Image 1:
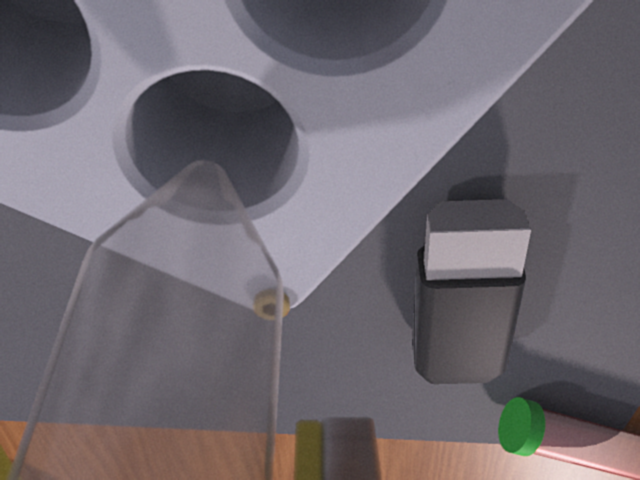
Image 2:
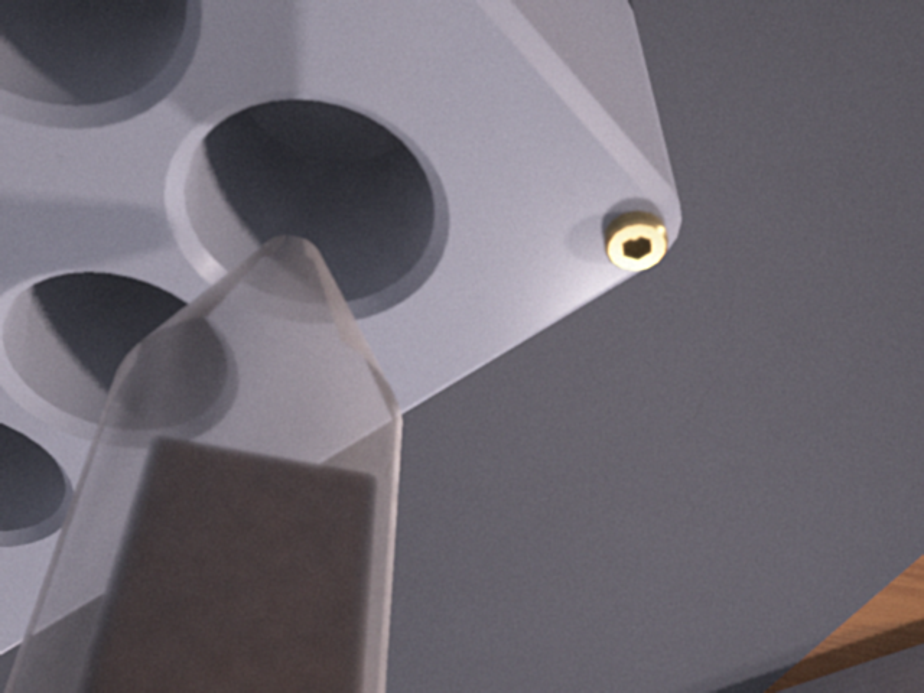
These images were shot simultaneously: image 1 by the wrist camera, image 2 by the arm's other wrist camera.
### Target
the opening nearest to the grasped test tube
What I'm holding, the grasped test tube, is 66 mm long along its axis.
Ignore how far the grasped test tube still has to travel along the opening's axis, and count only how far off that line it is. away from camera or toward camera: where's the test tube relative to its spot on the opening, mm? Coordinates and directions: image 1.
toward camera, 0.9 mm

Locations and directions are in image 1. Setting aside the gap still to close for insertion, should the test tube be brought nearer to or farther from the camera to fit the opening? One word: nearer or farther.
farther

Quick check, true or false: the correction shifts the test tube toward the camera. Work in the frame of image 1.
False
